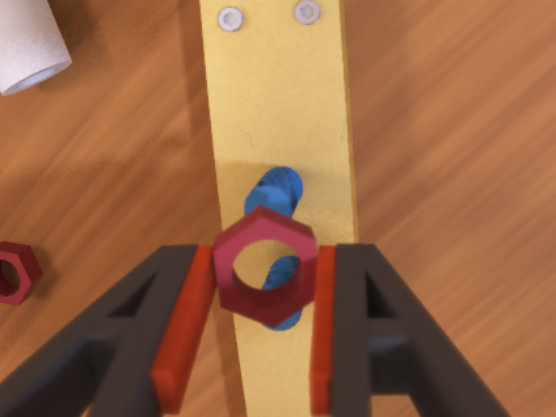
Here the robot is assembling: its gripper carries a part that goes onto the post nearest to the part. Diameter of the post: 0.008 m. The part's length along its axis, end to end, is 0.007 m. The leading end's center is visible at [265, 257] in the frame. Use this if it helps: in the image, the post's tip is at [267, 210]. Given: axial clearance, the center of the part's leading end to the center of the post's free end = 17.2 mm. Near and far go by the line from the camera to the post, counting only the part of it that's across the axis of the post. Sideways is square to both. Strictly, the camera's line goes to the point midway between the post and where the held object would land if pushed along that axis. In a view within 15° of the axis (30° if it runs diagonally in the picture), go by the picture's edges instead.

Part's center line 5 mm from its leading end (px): [267, 269]
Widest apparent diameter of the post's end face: 49 px
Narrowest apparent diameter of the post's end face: 47 px
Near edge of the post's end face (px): [278, 189]
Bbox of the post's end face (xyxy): [243, 186, 291, 233]
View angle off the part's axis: 18 degrees
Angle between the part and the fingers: 14 degrees
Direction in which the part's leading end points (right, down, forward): [-0.15, -0.34, 0.93]
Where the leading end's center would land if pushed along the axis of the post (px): [282, 224]
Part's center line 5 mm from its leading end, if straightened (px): [259, 269]
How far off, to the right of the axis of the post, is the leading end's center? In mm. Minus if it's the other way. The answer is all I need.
3
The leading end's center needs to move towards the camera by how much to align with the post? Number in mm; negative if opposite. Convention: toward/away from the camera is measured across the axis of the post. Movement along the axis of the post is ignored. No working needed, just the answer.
1
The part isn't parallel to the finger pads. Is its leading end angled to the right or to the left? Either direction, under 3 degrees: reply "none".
Left
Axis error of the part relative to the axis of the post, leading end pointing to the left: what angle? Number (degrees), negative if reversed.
10
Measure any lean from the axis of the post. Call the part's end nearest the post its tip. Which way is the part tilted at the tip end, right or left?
Left
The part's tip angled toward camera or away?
away
